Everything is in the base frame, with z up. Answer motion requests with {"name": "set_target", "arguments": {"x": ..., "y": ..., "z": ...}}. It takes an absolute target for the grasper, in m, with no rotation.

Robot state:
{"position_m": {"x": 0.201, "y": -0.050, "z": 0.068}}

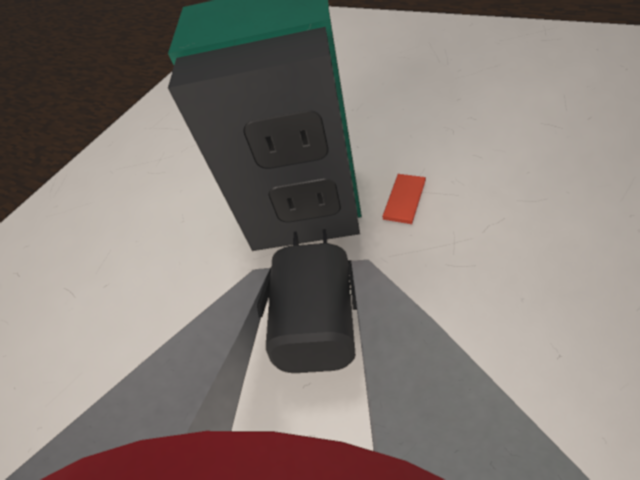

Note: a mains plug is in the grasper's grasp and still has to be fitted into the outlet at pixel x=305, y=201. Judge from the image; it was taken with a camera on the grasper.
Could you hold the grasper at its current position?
{"name": "set_target", "arguments": {"x": 0.201, "y": -0.050, "z": 0.068}}
